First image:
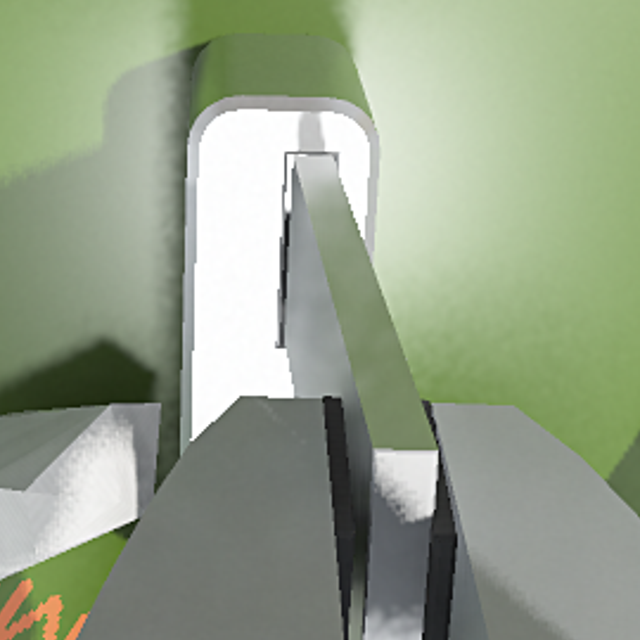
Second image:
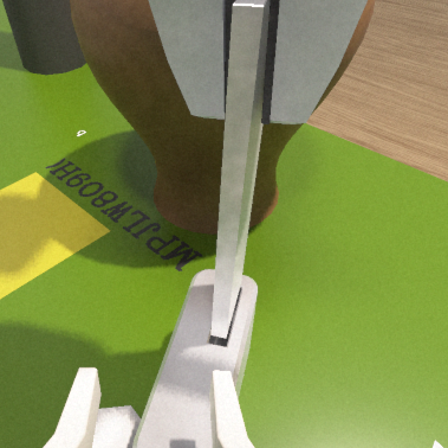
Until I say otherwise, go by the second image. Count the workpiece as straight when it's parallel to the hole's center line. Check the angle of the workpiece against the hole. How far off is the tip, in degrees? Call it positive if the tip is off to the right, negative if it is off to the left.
-2°
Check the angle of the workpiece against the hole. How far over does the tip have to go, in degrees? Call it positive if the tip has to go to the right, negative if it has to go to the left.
+2°
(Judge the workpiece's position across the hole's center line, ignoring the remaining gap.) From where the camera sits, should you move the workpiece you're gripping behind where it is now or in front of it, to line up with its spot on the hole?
In front
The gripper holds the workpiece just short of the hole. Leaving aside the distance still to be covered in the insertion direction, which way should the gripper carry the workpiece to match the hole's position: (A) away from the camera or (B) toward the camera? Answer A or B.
B
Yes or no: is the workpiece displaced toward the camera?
No
